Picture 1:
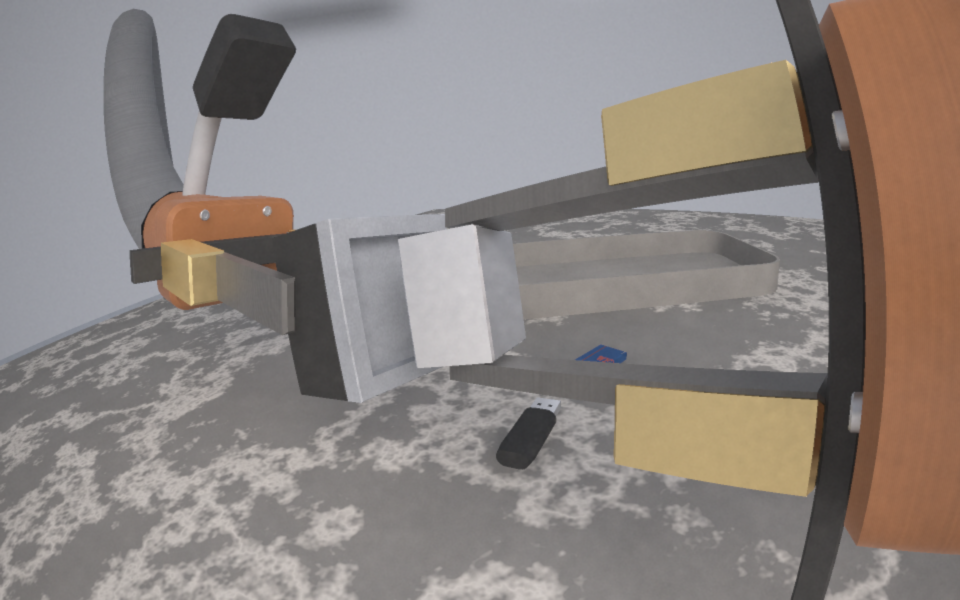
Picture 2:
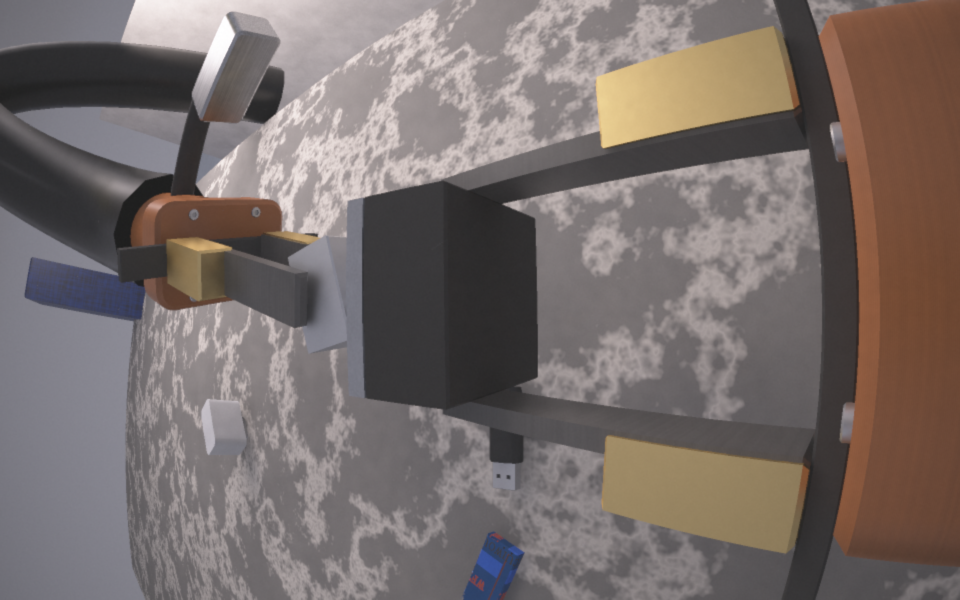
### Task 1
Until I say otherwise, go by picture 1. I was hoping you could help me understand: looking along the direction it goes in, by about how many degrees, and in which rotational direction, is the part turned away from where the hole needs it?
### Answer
3° clockwise
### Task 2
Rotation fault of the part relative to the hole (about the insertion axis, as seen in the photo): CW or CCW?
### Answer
CW
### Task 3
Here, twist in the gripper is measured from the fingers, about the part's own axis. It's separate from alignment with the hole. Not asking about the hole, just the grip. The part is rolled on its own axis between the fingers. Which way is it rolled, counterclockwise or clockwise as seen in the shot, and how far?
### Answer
Counterclockwise, 5°
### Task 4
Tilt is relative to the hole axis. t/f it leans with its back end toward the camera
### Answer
false
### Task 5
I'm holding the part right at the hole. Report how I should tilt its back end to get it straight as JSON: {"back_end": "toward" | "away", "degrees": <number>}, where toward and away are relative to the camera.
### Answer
{"back_end": "toward", "degrees": 15}
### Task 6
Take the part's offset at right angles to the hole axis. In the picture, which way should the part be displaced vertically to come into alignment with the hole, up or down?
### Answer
Up
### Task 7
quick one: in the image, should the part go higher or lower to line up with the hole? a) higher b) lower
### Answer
a
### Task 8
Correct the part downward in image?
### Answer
No
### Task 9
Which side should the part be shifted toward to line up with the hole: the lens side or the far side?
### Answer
the far side
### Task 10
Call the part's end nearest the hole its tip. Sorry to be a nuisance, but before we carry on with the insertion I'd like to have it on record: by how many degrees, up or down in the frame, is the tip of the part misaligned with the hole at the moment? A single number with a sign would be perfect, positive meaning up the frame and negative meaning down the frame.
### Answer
-2°
